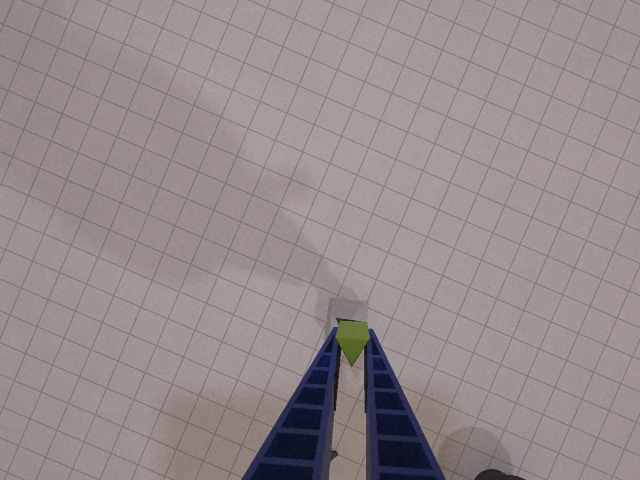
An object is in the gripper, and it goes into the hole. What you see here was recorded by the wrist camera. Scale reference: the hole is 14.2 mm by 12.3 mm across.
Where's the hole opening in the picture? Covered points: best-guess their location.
(348, 327)

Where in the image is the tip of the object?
(353, 329)

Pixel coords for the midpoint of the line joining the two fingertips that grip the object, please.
(352, 339)

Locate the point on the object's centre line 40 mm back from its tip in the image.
(352, 345)

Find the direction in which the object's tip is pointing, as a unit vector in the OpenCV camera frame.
[0.09, 0.04, 1.00]

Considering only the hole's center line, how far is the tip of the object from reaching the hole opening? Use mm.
Hard to tell when looking along the axis: roughly 0 to 22 mm. A side view would settle it.

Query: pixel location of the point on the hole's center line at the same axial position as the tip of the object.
(348, 330)

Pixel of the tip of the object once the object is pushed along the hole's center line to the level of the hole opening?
(352, 326)

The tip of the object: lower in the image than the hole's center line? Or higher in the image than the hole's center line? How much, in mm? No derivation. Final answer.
higher, 0.7 mm

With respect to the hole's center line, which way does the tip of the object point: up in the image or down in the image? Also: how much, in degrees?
down, 3°

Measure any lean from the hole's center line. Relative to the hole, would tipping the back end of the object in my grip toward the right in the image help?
Yes

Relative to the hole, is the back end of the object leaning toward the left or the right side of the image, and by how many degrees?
Toward the left side, 5 degrees

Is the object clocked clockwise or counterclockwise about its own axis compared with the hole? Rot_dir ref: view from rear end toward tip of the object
counterclockwise

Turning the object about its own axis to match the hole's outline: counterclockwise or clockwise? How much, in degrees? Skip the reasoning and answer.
clockwise, 6°
